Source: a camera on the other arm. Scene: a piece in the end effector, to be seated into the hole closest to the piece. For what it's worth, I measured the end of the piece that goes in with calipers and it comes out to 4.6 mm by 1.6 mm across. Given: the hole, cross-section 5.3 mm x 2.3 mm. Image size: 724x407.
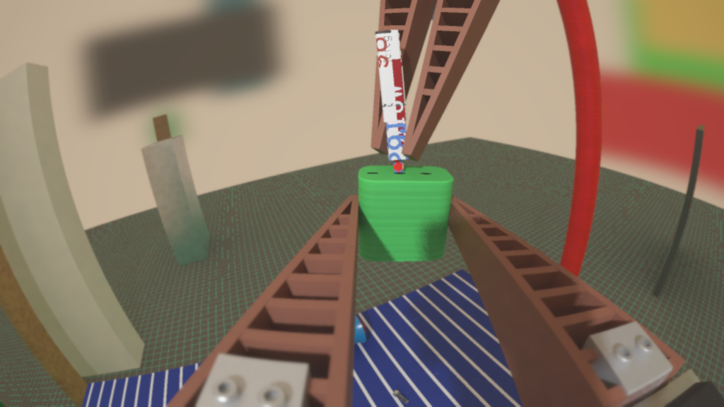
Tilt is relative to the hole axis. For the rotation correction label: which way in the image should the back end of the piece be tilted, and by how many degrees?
Right, 6°

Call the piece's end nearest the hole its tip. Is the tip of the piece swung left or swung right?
It's swung right.

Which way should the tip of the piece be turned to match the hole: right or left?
Left
